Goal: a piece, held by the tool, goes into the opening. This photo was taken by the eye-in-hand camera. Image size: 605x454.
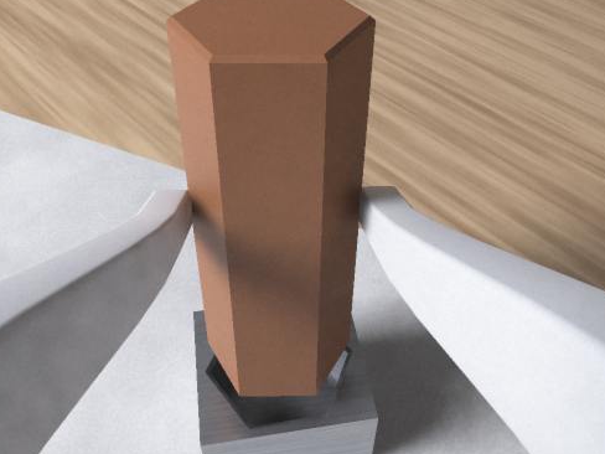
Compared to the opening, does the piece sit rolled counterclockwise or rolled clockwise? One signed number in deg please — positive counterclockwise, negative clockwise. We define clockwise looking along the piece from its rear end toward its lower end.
-8
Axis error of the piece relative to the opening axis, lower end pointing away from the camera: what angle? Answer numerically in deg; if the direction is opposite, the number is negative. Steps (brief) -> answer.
If it were straight, the piece would be seen about 31° from end-on
It's seen about 38° from end-on
Its rear end leans 38 - 31 = 7° away from the camera, so its lower end points toward the camera
=> -7
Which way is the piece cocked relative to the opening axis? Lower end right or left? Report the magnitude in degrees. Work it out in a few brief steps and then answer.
Lower end at (278, 344)
50 mm back along its center line: (274, 171)
If it were straight, that would be at (269, 193)
The difference has a component of 6.3 px right
At about 5.6 px/mm, that's 6.3 / 5.6 = 1.1 mm
Its rear end leans asin(1.1 / 50) = 1° that way, so its lower end points left
=> left, 1°
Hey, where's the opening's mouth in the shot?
(279, 361)
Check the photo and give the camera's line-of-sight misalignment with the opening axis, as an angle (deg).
30°
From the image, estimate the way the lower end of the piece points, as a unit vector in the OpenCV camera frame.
[0.00, 0.78, 0.62]
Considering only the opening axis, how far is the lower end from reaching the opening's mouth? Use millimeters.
7.9 mm
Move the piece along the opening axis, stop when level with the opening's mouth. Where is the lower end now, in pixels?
(279, 362)
